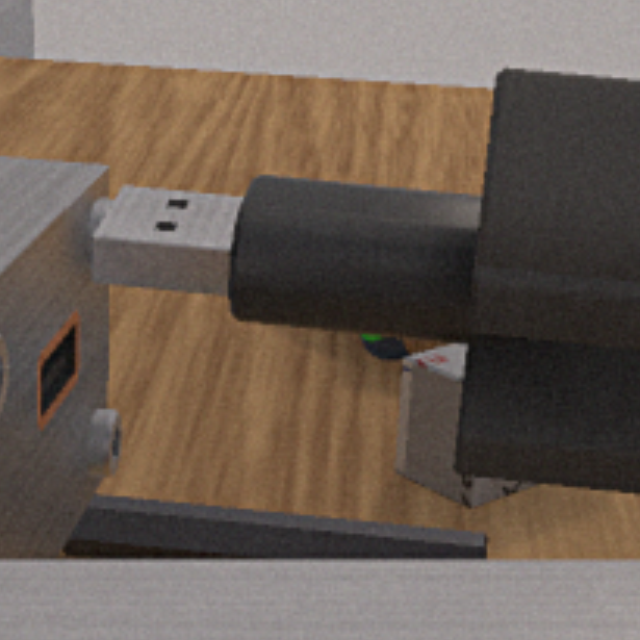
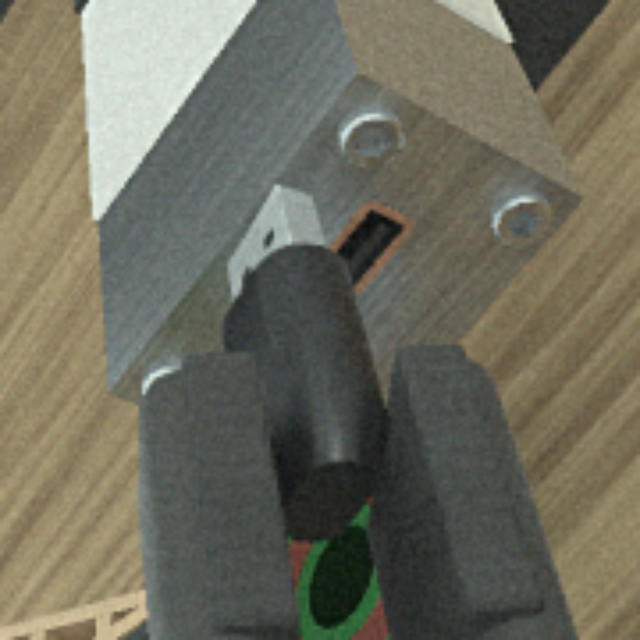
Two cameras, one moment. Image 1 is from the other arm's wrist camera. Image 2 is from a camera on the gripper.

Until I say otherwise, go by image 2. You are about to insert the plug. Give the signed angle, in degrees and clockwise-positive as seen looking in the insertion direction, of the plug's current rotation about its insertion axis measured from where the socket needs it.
-7.0°
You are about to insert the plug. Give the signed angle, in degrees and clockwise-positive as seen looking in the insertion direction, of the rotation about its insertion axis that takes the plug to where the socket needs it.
+7.0°
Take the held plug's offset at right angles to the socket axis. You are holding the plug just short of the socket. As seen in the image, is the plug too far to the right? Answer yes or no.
No
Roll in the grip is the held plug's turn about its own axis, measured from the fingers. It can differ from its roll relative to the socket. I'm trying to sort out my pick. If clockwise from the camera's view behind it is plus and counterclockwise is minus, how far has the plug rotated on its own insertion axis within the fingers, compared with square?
23.6°
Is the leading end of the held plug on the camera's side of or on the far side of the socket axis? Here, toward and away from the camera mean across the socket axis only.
Camera's side
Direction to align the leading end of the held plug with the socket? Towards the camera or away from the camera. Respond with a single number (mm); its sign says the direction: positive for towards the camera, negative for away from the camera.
-9.5
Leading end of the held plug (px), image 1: (107, 232)
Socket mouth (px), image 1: (58, 368)
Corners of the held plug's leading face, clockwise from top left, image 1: (122, 184), (122, 231), (91, 284), (90, 234)
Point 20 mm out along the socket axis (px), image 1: (279, 388)
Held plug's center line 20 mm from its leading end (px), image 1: (335, 255)
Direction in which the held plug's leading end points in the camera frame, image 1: [-0.99, -0.11, 0.07]
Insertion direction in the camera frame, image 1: [-0.99, -0.09, 0.08]
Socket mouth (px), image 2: (356, 256)
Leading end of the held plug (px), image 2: (269, 231)
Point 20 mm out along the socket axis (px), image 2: (386, 373)
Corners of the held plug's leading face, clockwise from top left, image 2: (276, 182), (313, 195), (262, 278), (226, 266)
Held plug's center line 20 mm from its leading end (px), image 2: (295, 353)
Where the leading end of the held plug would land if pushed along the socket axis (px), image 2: (264, 208)
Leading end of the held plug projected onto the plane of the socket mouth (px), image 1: (59, 228)
